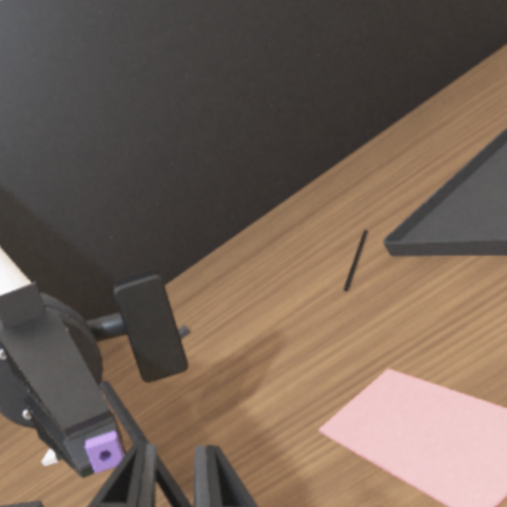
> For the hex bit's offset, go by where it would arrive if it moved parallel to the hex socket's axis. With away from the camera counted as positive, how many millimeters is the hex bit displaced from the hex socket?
-26.1 mm
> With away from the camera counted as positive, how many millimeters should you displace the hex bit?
26.1 mm
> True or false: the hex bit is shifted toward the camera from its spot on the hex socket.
True
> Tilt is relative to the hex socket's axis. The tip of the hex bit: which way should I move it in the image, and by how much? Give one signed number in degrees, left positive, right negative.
-9°
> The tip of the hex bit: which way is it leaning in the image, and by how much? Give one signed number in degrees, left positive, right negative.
9°
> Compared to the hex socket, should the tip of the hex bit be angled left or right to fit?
Right.
